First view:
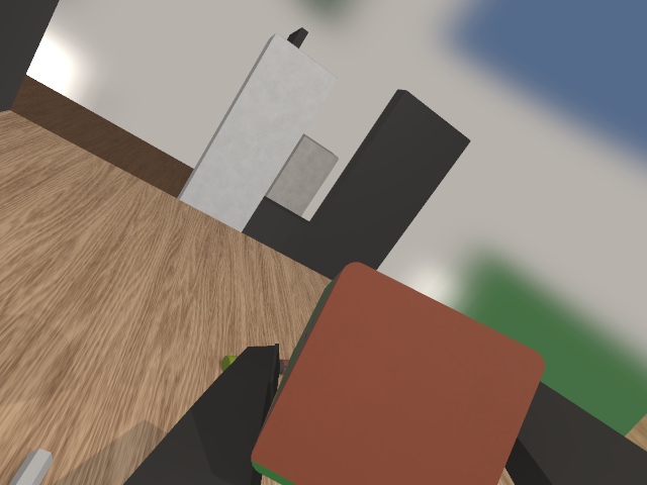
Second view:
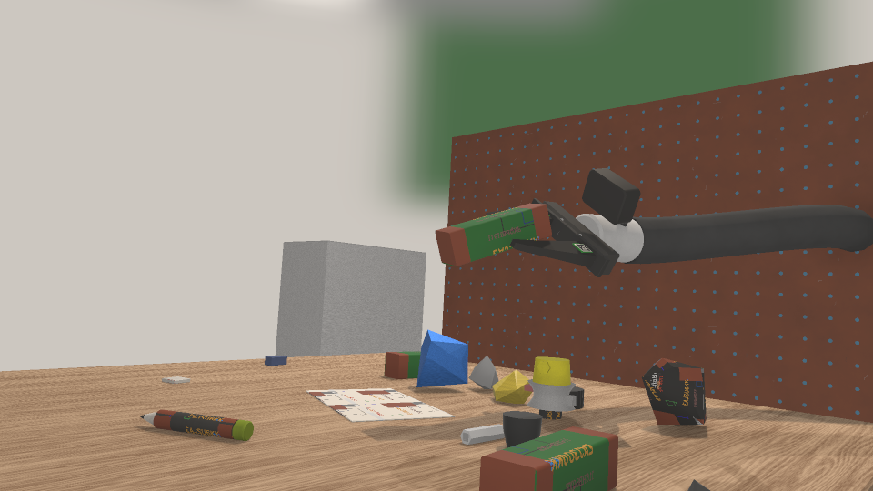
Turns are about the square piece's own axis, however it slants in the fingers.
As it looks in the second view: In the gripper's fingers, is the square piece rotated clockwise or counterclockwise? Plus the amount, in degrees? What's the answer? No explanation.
29° counterclockwise
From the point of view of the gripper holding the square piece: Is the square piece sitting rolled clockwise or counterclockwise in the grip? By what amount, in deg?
29° clockwise
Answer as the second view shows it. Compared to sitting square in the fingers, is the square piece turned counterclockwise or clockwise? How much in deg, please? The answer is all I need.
29° counterclockwise
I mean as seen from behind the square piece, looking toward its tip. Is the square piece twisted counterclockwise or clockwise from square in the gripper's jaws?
clockwise
